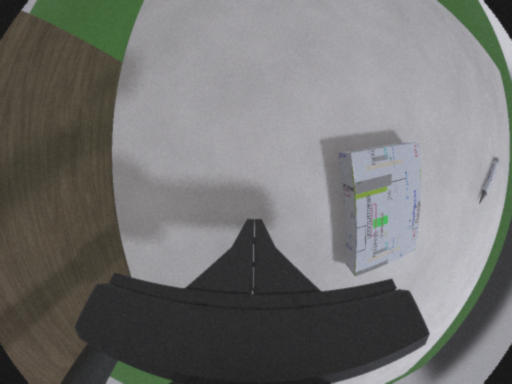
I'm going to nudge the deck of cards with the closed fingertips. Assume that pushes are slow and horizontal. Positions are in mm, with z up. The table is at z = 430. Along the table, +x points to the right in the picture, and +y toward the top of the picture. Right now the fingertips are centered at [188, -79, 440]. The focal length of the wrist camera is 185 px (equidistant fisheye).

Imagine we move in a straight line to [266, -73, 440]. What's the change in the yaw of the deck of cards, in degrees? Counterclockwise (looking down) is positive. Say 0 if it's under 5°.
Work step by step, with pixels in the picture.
The push goes from [254, 223] to [370, 210].
In the picture, it goes mostly right.
The center of mass is at [385, 208].
The push's line passes through the center of mass.
Pushing right, through the center of mass, slides it with almost no turn.
Answer: 0
